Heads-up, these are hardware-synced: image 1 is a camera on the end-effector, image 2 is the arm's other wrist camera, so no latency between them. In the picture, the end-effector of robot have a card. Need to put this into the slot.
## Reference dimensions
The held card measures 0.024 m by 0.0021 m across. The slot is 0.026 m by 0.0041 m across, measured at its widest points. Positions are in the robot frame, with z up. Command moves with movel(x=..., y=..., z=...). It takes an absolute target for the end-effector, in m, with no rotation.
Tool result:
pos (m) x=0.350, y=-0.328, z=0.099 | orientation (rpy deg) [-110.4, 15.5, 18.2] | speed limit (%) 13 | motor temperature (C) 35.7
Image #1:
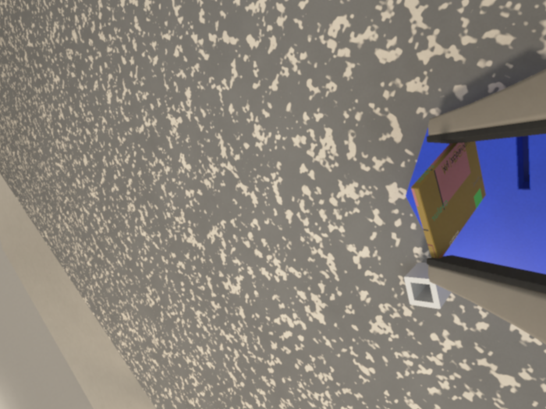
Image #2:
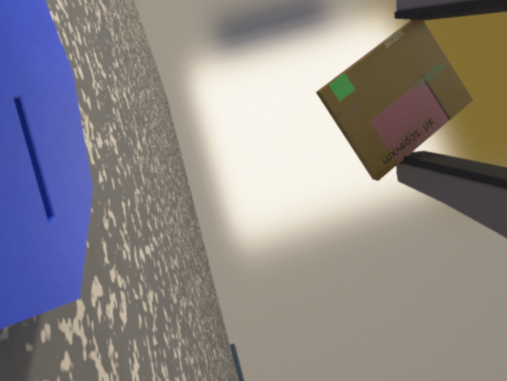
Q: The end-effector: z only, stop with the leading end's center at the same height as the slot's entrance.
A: movel(x=0.350, y=-0.328, z=0.034)
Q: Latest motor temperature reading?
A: 35.7 C
